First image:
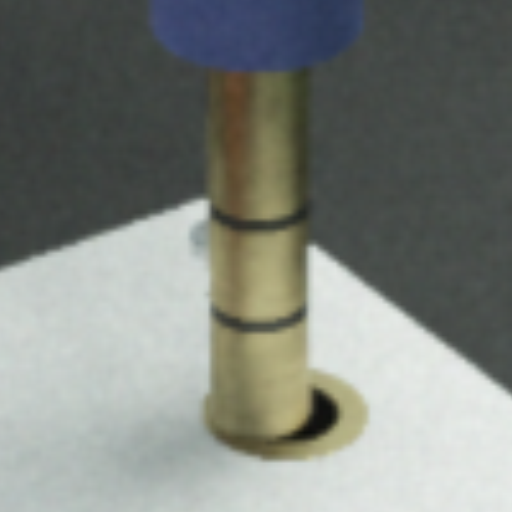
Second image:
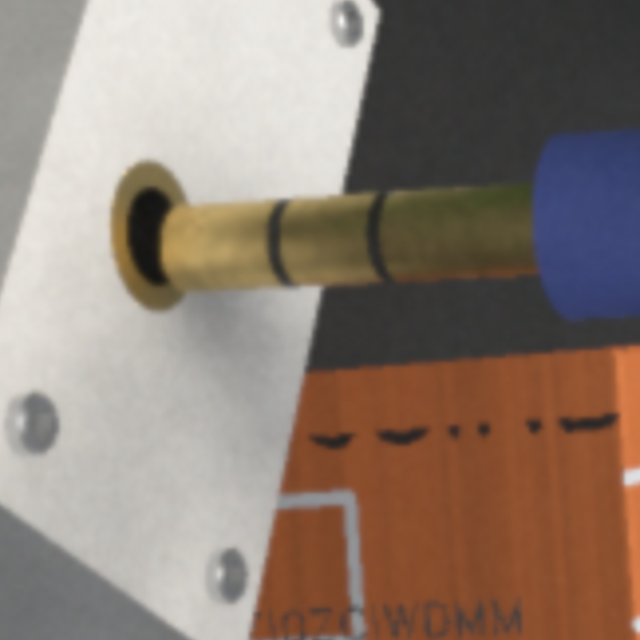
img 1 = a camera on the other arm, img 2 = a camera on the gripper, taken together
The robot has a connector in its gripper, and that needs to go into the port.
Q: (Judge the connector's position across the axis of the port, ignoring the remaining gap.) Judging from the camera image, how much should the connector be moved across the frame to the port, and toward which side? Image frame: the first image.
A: 2 mm toward the right

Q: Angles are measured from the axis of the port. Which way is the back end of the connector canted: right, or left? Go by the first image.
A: It's canted left.

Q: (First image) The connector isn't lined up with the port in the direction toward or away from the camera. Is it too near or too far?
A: Too near

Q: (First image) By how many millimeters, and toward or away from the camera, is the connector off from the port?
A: 1 mm toward the camera.
